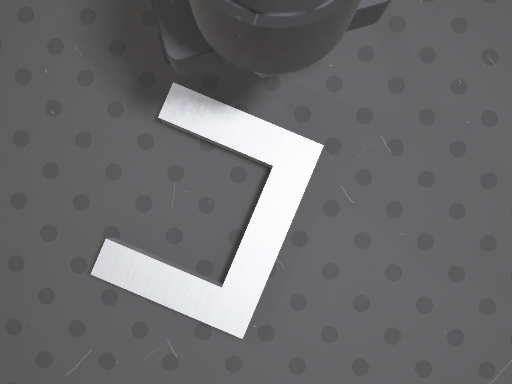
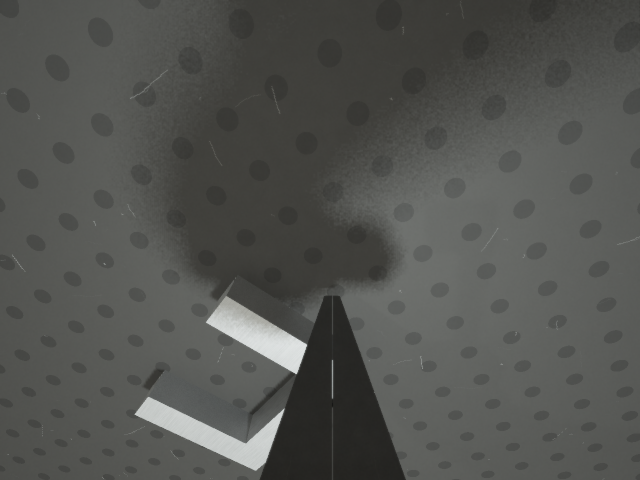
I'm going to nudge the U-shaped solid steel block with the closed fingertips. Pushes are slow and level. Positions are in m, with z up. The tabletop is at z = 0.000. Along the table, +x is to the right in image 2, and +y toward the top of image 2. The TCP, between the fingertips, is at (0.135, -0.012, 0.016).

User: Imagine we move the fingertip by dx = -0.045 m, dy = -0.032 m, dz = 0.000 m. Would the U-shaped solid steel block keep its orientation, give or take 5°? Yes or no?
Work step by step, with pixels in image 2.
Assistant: The push goes from (332, 300) to (264, 338).
In image 2, it goes mostly left.
The center of mass is at (260, 390). Projected to the push's height, it's at (259, 395).
The push's line passes above the center of mass.
Pushing left, above the center of mass, turns it counterclockwise.
Answer: No
